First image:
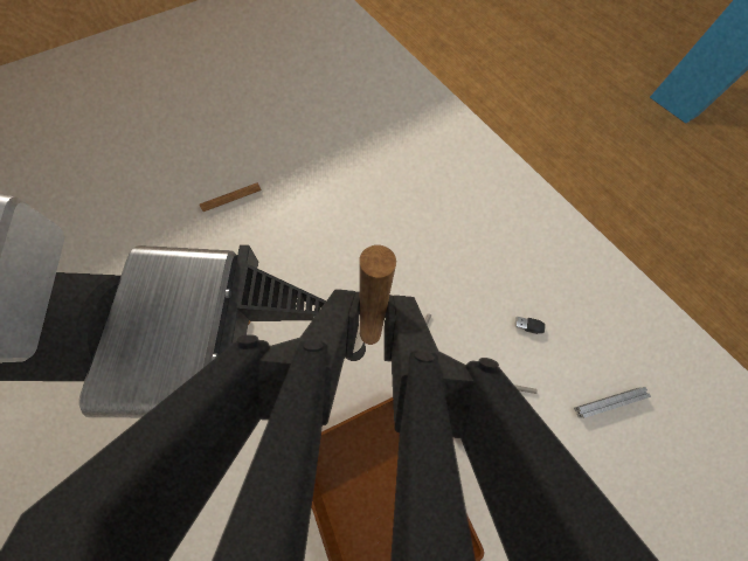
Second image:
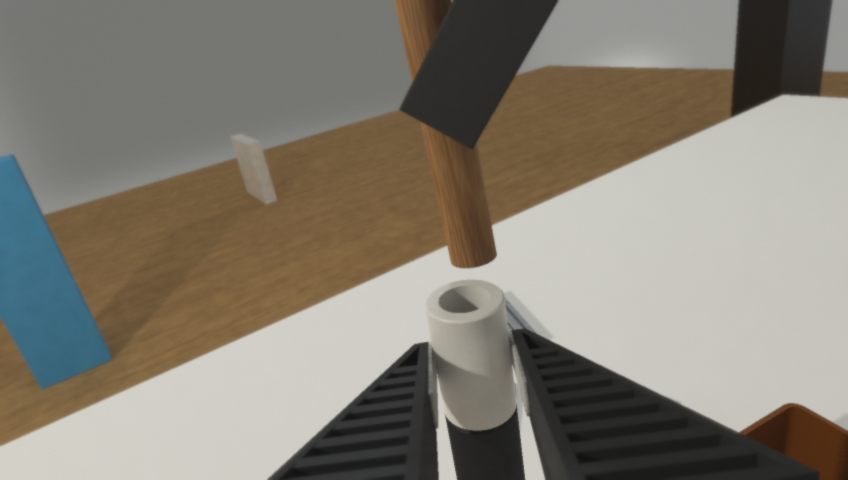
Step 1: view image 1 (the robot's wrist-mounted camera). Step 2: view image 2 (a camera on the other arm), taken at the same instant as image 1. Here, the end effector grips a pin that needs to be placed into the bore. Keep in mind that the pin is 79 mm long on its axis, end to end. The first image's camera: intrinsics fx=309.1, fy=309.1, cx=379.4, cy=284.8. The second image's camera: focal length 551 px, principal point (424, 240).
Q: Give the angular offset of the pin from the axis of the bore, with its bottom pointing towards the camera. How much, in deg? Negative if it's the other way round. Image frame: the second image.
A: 3
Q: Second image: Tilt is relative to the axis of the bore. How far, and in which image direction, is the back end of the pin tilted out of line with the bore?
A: 3° to the left
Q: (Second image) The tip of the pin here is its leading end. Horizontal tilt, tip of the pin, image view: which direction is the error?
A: Right
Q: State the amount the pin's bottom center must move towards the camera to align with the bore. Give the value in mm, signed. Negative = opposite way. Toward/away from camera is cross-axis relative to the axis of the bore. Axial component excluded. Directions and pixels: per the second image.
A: 14.0
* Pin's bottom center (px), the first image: (370, 334)
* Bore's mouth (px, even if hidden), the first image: (344, 328)
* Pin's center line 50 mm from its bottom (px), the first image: (374, 298)
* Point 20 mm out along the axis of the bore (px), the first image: (340, 318)
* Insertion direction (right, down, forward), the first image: [0.00, 0.37, 0.93]
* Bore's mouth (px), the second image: (464, 298)
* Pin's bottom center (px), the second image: (473, 257)
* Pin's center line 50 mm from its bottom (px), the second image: (429, 34)
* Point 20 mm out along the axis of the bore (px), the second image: (451, 212)
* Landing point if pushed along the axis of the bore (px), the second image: (474, 266)
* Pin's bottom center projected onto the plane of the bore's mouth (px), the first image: (370, 335)
